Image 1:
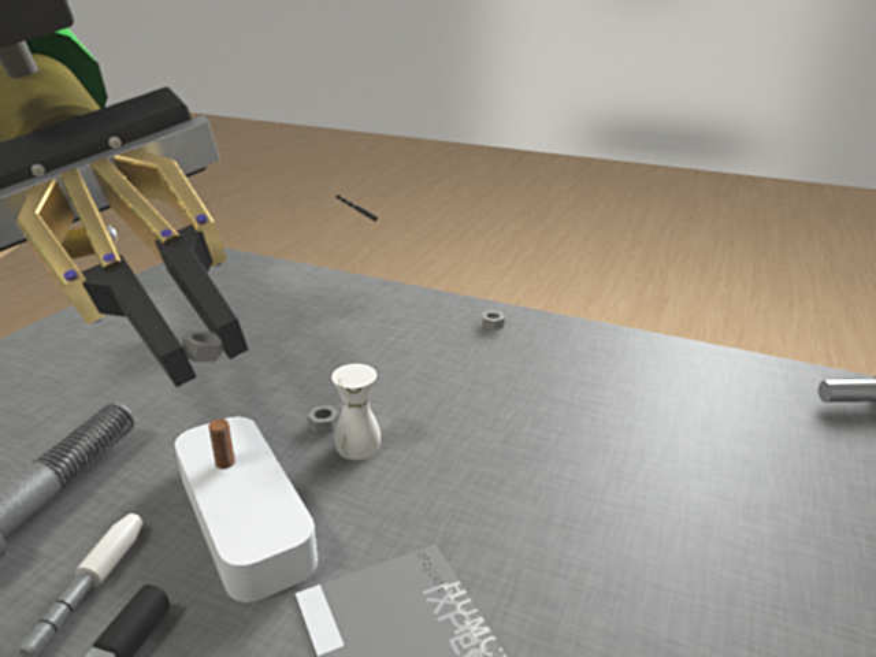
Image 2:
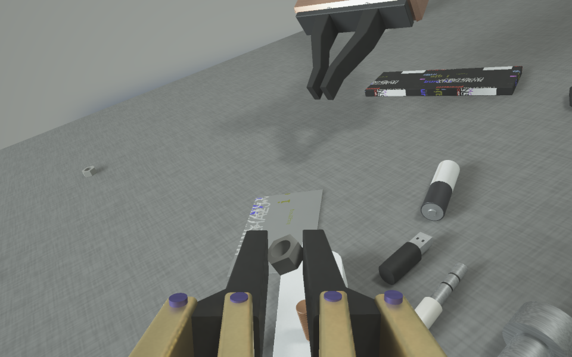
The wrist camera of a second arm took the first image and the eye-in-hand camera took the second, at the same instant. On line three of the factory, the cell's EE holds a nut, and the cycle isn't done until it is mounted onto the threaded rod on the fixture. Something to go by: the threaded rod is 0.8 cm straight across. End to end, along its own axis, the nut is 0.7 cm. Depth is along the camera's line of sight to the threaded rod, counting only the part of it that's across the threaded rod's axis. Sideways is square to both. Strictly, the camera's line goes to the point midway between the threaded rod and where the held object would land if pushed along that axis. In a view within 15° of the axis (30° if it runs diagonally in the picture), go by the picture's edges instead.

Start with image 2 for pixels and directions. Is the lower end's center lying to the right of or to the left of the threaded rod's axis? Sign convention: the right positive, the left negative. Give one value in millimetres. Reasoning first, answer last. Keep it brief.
Lower end at (290, 260), threaded rod at (304, 306)
Gap along the axis ≈ 29.3 mm
Pushed straight on, it lands at (306, 312)
Its miss has a component of 0.2 px to the right
Scale that way ≈ 2.4 px/mm
Offset = 0.2 / 2.4 = 0.1 mm
Final answer: 0.1
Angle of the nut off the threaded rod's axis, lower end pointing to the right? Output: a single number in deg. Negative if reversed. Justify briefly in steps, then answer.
Lower end at (290, 260)
10 mm back along its center line: (276, 242)
If it were straight, that would be at (283, 240)
The difference has a component of 7.6 px to the left
At about 2.72 px/mm, that's 7.6 / 2.72 = 2.8 mm
Its tail end leans asin(2.8 / 10) = 16° that way, so its lower end points to the right
Final answer: 16
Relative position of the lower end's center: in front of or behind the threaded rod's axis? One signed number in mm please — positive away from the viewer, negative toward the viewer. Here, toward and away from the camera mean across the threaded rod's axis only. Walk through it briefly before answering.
Image 2: lower end at (290, 260), threaded rod at (304, 306)
Image 1: lower end at (201, 355), threaded rod at (218, 424)
Let g be the gap along the axis, d the offset away from image 2's camera, and s the offset to the right in image 2
s ≈ 0.1 mm
In image 2 it looks 17.3 mm out along the axis: 0.69 g + 0.73 d = 17.3
In image 1 it looks 26.2 mm out along the axis: 0.82 g - 0.52 d - 0.24 s = 26.2
Solving: g = 29.4 mm, d = -4.1 mm
Final answer: -4.1
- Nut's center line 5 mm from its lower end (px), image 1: (203, 342)
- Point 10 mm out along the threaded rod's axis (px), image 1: (214, 402)
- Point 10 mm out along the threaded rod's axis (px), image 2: (299, 289)
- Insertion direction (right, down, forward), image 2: [0.24, 0.84, 0.49]
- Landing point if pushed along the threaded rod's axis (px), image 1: (213, 420)
